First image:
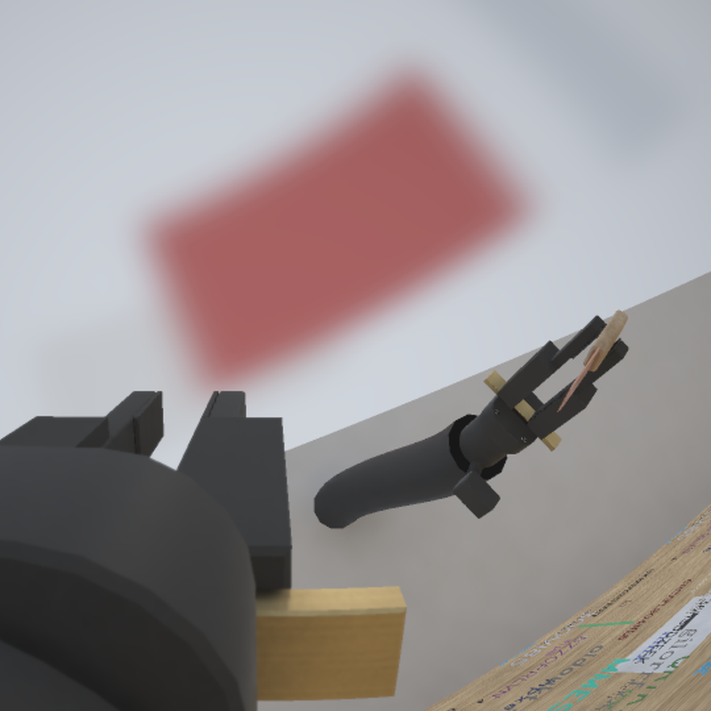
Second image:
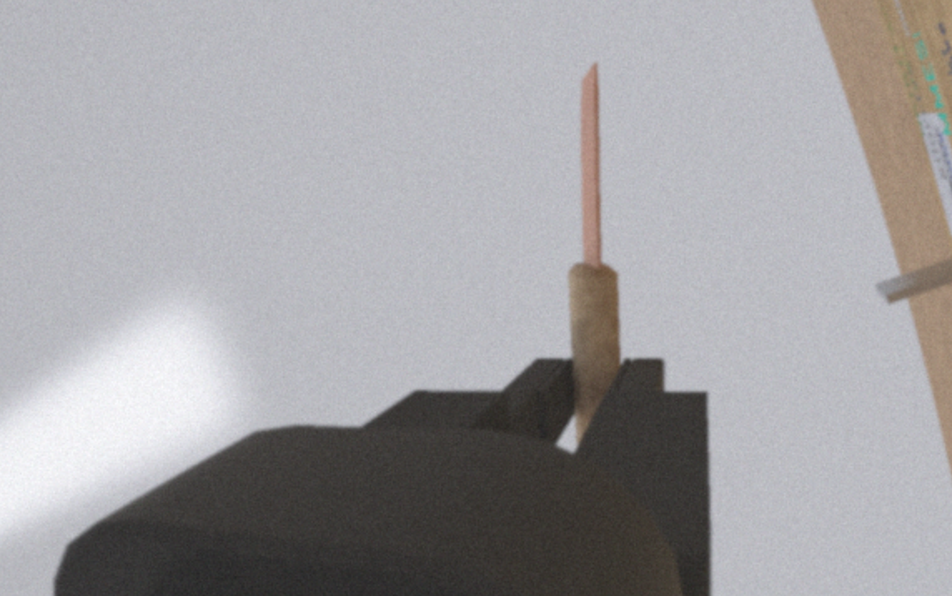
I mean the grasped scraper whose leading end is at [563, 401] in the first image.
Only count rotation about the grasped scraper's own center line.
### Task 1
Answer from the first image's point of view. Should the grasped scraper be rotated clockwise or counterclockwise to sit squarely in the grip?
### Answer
Clockwise

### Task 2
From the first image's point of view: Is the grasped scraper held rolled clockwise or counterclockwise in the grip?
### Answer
Counterclockwise

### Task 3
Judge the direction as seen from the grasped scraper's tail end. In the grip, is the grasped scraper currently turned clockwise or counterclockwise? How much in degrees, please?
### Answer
17° clockwise

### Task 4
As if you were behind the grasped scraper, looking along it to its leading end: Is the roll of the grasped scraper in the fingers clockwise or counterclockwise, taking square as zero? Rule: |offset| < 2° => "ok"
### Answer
Clockwise
